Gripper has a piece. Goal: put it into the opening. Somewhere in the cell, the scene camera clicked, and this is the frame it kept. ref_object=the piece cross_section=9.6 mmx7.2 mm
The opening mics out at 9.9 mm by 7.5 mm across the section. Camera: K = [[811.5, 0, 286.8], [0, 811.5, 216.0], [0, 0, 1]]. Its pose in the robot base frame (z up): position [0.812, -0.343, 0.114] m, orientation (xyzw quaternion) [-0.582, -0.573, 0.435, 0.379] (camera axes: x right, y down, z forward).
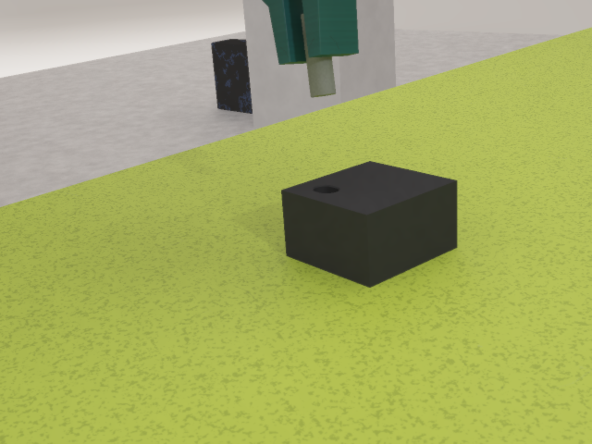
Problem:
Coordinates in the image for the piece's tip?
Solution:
[323, 95]
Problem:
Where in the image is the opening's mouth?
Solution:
[325, 189]
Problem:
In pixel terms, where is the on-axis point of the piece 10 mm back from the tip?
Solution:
[319, 66]
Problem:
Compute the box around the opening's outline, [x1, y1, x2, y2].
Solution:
[313, 185, 338, 192]
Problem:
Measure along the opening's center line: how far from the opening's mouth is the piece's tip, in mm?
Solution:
32.7 mm
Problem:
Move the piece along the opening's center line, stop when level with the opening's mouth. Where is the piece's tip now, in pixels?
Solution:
[328, 186]
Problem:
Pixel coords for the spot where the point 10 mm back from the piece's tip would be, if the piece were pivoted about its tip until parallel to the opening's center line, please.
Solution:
[321, 66]
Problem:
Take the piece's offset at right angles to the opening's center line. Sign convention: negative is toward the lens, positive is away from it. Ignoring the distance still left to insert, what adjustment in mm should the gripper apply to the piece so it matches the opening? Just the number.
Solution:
-3.0
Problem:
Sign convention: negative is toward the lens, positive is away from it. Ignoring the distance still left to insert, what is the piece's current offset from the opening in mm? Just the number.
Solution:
3.0
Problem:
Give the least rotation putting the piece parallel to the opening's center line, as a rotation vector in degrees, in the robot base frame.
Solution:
[-4, 14, 0]
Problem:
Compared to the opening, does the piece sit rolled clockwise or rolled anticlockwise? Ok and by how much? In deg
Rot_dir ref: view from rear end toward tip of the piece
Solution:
0°
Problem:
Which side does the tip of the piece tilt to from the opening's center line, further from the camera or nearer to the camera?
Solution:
Nearer
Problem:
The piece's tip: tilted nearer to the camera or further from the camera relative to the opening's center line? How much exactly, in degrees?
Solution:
14° nearer
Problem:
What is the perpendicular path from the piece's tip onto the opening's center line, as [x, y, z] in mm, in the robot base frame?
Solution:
[3.0, -1.0, 0.0]
